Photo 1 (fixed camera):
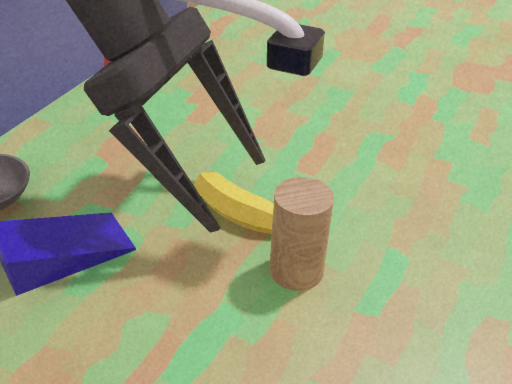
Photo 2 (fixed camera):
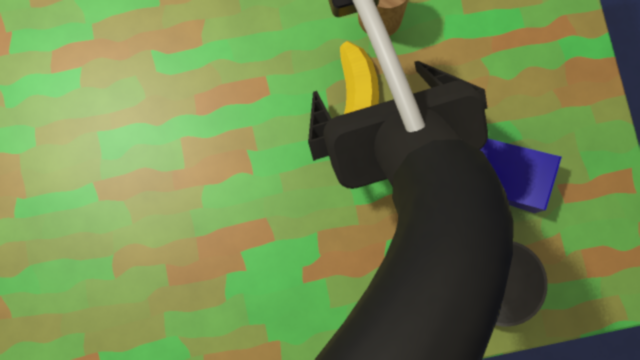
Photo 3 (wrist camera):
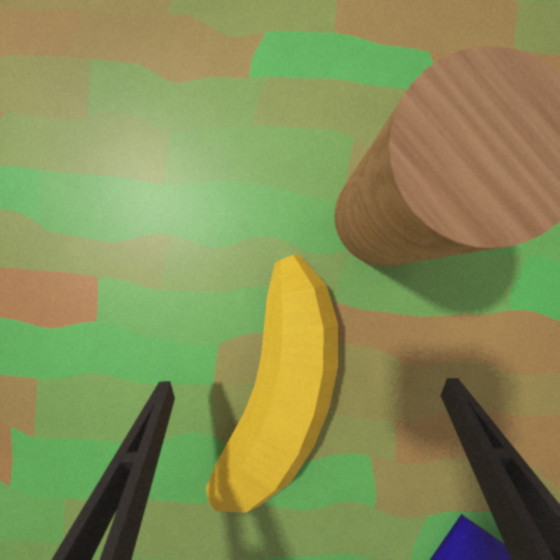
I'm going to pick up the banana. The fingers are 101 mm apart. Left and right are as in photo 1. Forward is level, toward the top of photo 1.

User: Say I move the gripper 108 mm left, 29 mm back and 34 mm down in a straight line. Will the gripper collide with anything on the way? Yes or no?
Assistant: Yes
